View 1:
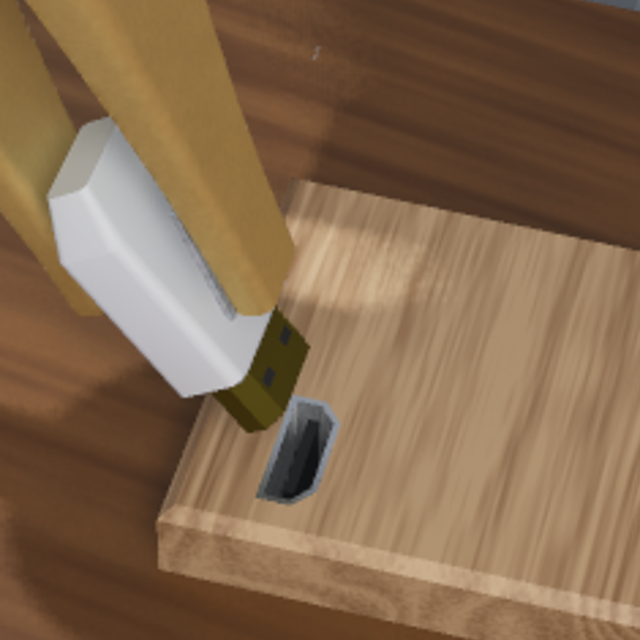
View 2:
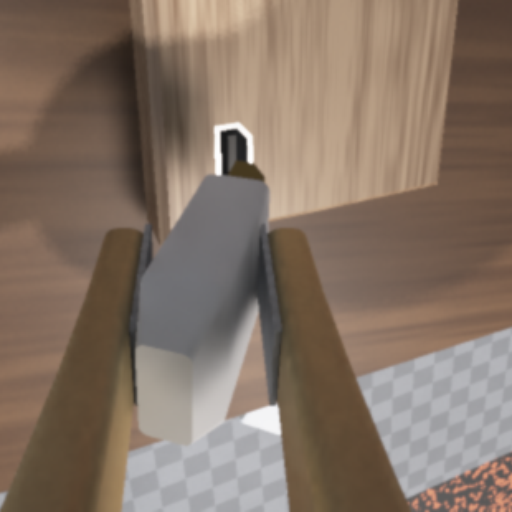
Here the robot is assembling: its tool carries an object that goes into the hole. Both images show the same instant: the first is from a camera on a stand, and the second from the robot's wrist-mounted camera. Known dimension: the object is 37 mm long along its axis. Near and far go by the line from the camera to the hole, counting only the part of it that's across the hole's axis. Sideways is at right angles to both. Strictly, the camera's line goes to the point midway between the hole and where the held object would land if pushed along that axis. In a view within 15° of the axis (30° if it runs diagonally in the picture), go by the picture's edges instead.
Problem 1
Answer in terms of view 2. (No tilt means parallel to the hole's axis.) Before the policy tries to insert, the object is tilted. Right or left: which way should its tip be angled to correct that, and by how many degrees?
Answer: Left, 29 degrees

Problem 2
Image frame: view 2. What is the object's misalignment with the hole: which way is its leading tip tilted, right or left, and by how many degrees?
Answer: Right, 29 degrees

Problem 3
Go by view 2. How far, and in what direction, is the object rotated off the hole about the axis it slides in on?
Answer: 3 degrees clockwise

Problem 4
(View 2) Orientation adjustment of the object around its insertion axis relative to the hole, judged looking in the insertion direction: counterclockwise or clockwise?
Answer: counterclockwise
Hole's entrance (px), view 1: [301, 451]
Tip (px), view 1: [283, 384]
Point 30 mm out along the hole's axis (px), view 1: [306, 274]
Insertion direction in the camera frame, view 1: [-0.08, 0.65, 0.76]
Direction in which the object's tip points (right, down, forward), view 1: [0.51, 0.64, 0.58]
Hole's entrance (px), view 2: [234, 167]
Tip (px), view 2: [249, 203]
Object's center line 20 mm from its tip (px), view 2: [213, 285]
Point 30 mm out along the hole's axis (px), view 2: [325, 264]
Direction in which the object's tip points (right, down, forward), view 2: [0.28, -0.36, 0.89]
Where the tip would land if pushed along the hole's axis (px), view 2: [222, 172]
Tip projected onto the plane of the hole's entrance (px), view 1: [281, 449]
